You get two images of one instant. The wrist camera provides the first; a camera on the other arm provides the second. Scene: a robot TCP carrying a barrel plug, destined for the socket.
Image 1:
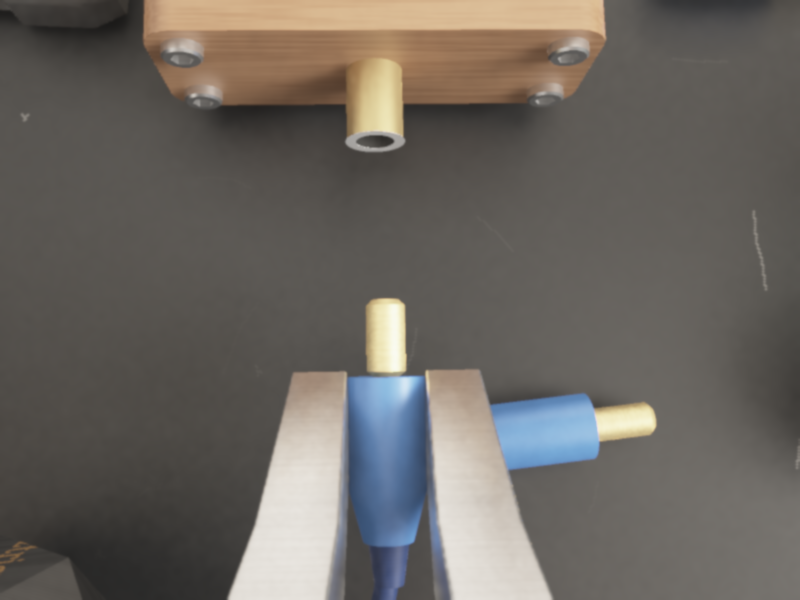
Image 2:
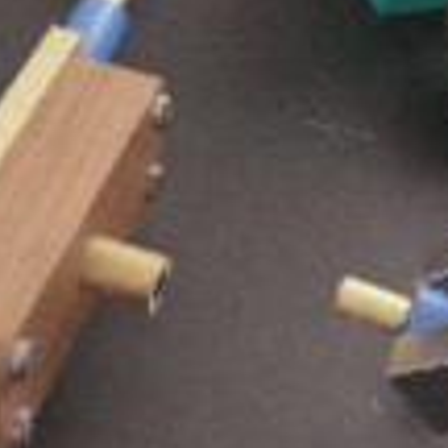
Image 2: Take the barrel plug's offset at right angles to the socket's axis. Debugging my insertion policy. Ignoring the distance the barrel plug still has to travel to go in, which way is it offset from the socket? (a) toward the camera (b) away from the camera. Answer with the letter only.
a
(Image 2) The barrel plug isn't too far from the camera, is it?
No, it isn't.
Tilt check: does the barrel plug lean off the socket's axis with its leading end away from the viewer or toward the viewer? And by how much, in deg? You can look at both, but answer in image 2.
3° toward
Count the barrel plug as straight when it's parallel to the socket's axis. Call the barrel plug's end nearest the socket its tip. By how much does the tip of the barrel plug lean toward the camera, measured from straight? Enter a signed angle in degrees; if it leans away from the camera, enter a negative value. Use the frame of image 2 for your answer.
3°
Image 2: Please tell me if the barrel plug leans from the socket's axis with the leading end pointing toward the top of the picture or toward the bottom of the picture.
Up
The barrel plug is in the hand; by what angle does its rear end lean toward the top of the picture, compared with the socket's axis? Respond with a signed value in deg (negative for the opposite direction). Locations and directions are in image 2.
-4
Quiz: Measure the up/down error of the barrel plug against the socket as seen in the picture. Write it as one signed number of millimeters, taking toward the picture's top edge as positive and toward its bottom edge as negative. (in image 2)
+7 mm
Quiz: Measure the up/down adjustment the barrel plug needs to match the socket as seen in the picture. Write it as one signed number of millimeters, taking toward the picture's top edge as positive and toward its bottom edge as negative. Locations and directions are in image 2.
-7 mm
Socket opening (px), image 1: [375, 141]
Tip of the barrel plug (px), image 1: [385, 299]
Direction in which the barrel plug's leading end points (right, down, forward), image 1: [-0.02, -1.00, 0.07]
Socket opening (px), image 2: [159, 285]
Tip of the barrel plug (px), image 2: [337, 293]
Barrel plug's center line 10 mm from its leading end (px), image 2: [401, 317]
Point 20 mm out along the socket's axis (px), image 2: [280, 323]
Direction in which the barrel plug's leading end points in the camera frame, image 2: [-0.92, -0.35, 0.17]
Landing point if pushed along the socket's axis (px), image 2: [165, 241]
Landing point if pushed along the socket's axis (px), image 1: [381, 119]
